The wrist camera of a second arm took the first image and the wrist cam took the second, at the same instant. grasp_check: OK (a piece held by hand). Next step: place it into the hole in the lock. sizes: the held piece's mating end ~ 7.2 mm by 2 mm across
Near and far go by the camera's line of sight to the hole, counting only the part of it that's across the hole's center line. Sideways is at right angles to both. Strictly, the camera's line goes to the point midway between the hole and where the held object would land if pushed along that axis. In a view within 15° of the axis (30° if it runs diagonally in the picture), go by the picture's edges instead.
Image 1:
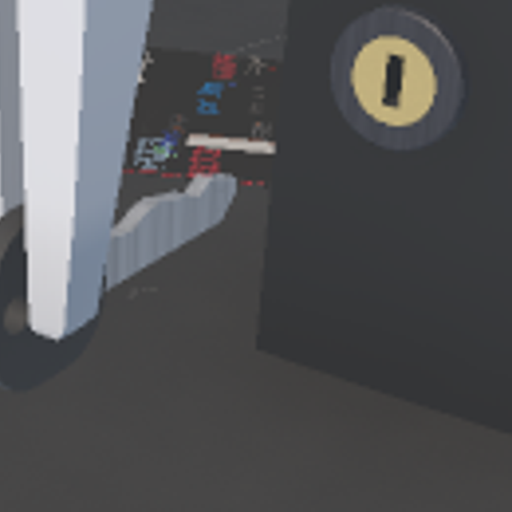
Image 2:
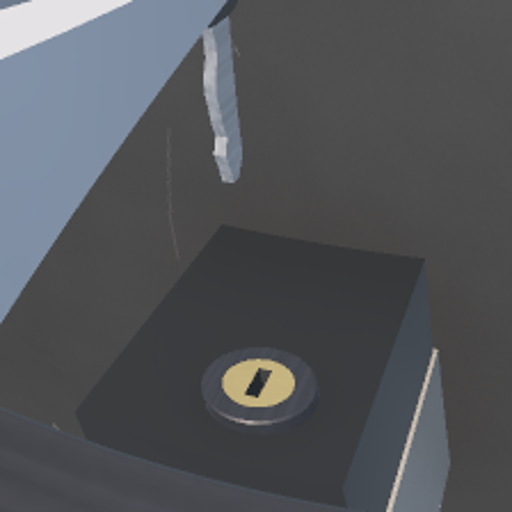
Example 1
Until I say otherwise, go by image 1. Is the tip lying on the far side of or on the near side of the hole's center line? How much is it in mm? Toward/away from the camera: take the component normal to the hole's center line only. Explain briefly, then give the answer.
Image 1: tip at (228, 183), hole at (393, 81)
Image 2: tip at (230, 179), hole at (258, 382)
Let g be the gap along the axis, d the offset away from image 1's camera, and s the offset downward in image 1
s ≈ 1.5 mm
In image 1 it looks 23.4 mm out along the axis: 0.48 g + 0.87 d - 0.01 s = 23.4
In image 2 it looks 33.0 mm out along the axis: 0.72 g + 0.12 d + 0.68 s = 33.0
Solving: g = 44.0 mm, d = 2.7 mm
Answer: 2.7 mm to the far side

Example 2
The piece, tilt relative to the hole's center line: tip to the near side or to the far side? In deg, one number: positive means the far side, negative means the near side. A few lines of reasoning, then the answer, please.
Tip at (228, 183)
30 mm back along its center line: (81, 267)
If it were straight, that would be at (80, 264)
The difference has a component of 1.3 px to the far side
At about 6.96 px/mm, that's 1.3 / 6.96 = 0.2 mm
Its back end leans asin(0.2 / 30) = 0° that way
Answer: 0
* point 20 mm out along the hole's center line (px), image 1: (329, 115)
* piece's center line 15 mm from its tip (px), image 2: (220, 95)
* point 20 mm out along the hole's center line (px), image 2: (239, 301)
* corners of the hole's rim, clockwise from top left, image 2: (258, 367), (272, 371), (258, 398), (244, 394)
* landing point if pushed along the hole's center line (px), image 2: (268, 374)
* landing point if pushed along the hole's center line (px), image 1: (385, 97)
